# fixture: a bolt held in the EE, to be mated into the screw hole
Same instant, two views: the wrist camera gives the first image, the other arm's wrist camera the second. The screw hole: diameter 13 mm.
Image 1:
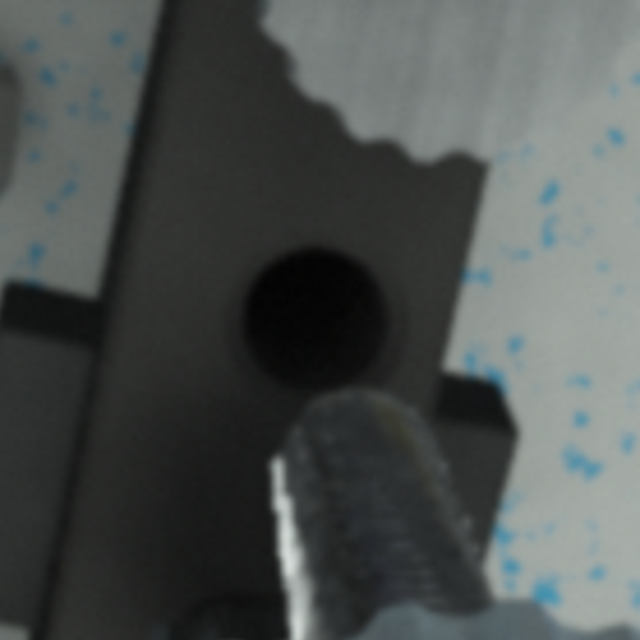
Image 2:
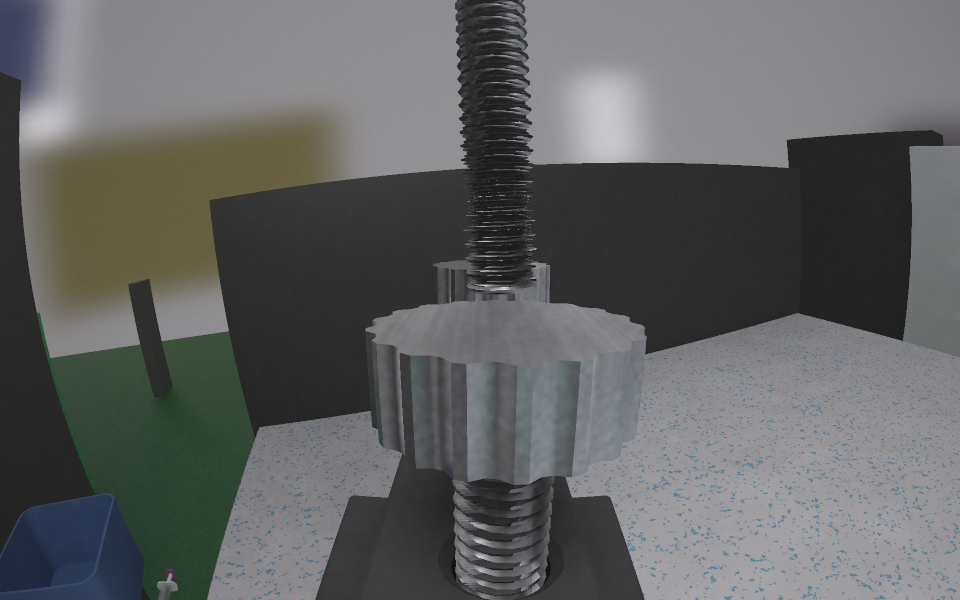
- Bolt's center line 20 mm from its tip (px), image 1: (378, 551)
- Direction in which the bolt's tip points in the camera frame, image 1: [-0.16, 0.01, 0.99]
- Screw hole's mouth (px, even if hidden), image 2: (494, 443)
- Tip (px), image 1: (357, 465)
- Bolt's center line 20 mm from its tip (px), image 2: (497, 166)
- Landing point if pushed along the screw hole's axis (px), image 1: (317, 372)
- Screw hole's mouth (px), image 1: (317, 323)
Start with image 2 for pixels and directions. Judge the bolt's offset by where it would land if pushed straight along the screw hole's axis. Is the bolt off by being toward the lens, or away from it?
Toward the lens, 4 mm.
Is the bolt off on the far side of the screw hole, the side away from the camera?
No
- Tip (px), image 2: (502, 288)
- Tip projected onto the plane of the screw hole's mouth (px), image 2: (500, 453)
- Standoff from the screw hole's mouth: 30 mm
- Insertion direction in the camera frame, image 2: [0.00, 0.99, 0.17]
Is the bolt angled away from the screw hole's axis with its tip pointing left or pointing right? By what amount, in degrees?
2° right
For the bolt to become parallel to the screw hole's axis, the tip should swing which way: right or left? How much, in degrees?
2° left
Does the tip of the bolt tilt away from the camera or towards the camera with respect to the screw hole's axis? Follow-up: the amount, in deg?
1° away
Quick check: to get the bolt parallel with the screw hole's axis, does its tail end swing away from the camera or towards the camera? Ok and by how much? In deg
1° away
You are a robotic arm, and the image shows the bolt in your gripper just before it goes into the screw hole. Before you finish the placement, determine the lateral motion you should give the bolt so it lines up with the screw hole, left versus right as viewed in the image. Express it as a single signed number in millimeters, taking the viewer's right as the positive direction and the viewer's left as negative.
-1 mm
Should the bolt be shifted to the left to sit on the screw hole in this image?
Yes
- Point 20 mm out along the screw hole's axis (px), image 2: (495, 343)
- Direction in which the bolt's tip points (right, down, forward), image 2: [0.04, 0.98, 0.19]
